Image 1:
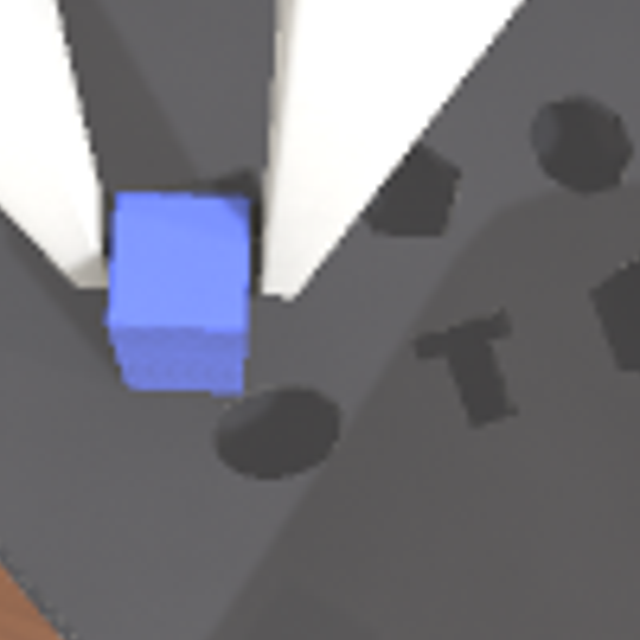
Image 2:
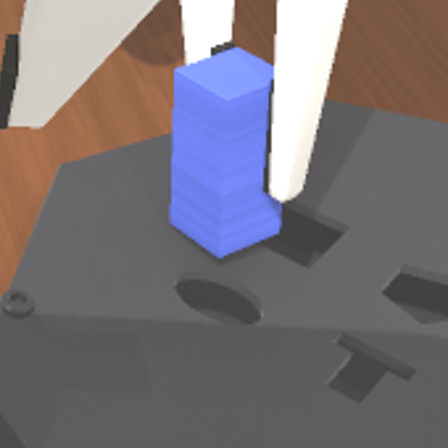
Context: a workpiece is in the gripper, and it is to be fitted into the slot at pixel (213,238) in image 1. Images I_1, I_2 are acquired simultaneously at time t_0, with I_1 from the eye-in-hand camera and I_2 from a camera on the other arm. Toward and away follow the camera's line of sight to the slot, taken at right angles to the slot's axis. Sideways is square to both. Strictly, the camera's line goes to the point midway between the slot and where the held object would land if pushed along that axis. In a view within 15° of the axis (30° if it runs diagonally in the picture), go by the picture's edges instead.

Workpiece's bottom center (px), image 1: (188, 335)
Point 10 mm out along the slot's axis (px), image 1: (223, 209)
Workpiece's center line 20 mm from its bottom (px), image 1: (183, 292)
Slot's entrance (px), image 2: (290, 228)
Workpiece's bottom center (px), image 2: (224, 229)
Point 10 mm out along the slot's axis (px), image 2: (301, 186)
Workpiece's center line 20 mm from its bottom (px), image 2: (229, 136)
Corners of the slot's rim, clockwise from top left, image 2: (229, 229), (272, 190), (350, 227), (309, 269)
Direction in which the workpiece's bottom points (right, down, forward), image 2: [0.08, 0.84, 0.54]
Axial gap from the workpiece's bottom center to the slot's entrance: 2.9 mm
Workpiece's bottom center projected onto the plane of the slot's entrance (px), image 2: (221, 240)
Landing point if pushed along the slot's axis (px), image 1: (185, 342)
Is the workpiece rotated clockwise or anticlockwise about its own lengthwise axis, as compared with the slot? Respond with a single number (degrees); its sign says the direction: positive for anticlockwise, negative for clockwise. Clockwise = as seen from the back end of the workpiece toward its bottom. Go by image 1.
-20.7
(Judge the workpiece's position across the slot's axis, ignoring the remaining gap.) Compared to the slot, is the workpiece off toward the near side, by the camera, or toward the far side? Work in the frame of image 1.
Toward the near side, 14.5 mm.
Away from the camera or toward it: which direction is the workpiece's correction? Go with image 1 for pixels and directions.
Away from the camera.
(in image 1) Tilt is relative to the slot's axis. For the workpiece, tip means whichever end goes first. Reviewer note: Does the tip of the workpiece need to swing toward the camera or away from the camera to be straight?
The tip needs to swing 5.6° toward the camera.
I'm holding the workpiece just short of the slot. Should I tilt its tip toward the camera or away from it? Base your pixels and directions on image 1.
Toward the camera.
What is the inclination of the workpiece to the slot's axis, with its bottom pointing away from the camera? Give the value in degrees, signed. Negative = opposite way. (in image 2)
-2.8
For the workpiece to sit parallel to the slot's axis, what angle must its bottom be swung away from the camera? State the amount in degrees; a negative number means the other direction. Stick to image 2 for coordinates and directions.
2.8
